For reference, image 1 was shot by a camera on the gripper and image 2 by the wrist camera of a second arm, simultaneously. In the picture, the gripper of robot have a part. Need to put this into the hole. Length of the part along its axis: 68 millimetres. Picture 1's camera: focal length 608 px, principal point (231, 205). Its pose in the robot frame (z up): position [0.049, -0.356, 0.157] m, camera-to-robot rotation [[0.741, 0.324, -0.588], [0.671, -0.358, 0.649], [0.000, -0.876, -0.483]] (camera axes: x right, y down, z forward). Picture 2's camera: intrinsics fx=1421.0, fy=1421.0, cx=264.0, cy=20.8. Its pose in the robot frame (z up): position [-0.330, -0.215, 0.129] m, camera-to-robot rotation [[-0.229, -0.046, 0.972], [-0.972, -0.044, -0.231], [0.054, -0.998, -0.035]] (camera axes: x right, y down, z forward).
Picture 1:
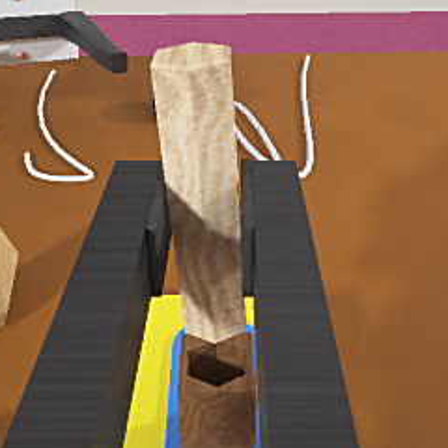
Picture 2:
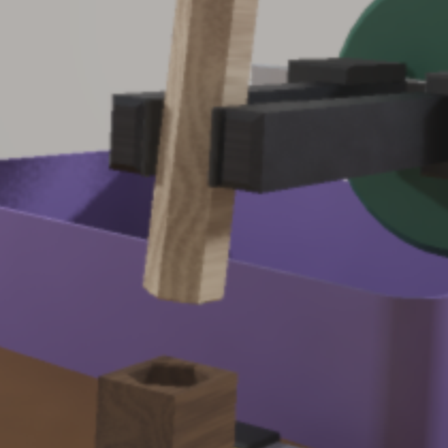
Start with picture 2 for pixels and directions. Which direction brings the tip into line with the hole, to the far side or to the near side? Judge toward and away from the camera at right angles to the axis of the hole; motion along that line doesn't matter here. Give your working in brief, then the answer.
Picture 2: tip at (182, 294), hole at (169, 374)
Picture 1: tip at (216, 320), hole at (216, 360)
Let g be the gap along the axis, d the offset away from picture 2's camera, and s the offset to the right in picture 2
s ≈ 2.0 mm
In picture 2 it looks 16.7 mm out along the axis: 0.96 g + 0.28 d = 16.7
In picture 1 it looks 9.6 mm out along the axis: 0.73 g - 0.56 d - 0.4 s = 9.6
Solving: g = 16.5 mm, d = 3.0 mm
Final answer: near side

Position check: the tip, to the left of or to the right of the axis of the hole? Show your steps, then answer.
Tip at (182, 294), hole at (169, 374)
Gap along the axis ≈ 16.5 mm
Pushed straight in, it lands at (178, 370)
Its miss has a component of 9.4 px right
Scale that way ≈ 4.7 px/mm
Offset = 9.4 / 4.7 = 2.0 mm
Final answer: right

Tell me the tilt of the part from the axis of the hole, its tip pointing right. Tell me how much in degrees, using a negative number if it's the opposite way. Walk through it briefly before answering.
Tip at (182, 294)
50 mm back along its center line: (210, 62)
If it were straight, that would be at (194, 61)
The difference has a component of 15.1 px right
At about 4.71 px/mm, that's 15.1 / 4.71 = 3.2 mm
Its top leans asin(3.2 / 50) = 4° that way, so its tip points left
Final answer: -4
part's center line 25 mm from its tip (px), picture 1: (208, 237)
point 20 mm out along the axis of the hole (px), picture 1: (215, 300)
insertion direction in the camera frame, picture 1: [0.00, 0.88, 0.48]
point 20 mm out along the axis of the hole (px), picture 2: (173, 280)
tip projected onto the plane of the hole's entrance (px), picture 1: (217, 370)
